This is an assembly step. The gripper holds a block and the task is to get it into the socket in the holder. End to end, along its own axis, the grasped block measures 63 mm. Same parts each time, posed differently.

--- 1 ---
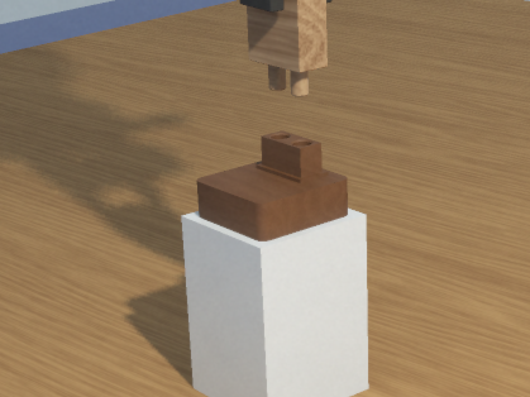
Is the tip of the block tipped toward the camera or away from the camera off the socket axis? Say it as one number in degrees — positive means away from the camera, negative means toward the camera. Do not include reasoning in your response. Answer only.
0
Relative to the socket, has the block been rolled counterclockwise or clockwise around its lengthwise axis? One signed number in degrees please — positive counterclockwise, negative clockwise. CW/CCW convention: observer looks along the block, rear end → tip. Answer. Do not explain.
0
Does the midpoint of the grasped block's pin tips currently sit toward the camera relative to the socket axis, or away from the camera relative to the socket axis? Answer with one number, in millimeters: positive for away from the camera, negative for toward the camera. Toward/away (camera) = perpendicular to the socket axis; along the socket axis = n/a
-0.2

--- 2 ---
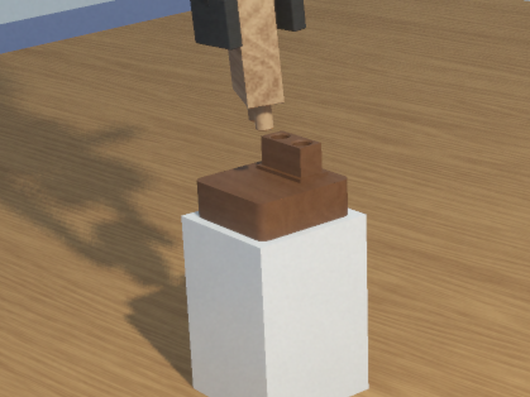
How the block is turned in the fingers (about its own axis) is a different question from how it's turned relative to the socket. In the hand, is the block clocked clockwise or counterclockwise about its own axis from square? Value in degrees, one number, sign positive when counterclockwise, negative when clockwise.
-27
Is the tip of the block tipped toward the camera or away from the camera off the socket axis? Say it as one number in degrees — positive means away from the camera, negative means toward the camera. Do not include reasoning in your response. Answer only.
1
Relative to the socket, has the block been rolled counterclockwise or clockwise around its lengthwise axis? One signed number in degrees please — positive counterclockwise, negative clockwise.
-27
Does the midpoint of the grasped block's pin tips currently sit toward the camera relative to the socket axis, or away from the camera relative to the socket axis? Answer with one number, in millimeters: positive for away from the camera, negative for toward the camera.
-12.7

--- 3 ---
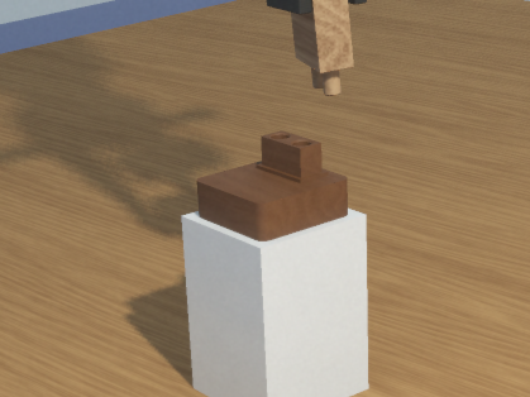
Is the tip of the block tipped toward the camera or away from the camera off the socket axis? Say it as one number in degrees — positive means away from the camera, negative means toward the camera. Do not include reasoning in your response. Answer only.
0
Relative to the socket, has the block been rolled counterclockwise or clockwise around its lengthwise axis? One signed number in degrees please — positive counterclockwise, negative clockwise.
-22
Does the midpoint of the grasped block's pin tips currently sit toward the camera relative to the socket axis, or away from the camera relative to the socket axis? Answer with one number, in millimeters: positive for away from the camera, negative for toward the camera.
14.7
